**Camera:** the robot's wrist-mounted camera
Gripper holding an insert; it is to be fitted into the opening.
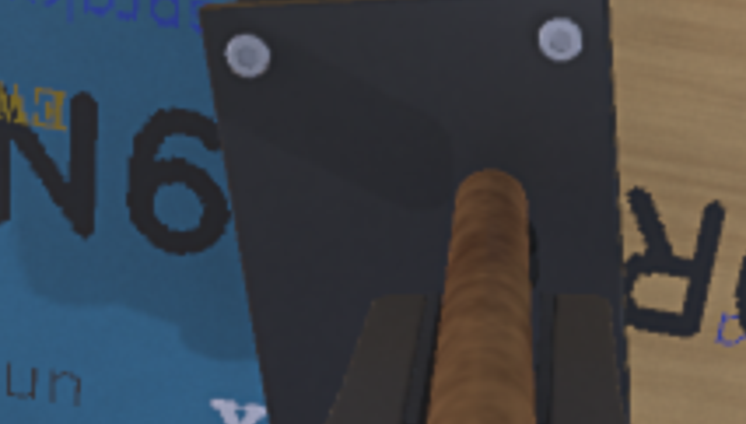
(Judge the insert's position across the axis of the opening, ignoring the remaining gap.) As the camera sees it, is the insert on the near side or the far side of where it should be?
the near side
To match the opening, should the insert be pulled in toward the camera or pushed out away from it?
Pushed out
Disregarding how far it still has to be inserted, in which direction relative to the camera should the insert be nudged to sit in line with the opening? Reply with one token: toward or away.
away
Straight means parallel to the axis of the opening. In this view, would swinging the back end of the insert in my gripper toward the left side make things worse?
No
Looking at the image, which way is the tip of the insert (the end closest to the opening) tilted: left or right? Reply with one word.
left
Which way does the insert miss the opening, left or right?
left
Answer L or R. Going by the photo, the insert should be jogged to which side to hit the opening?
R
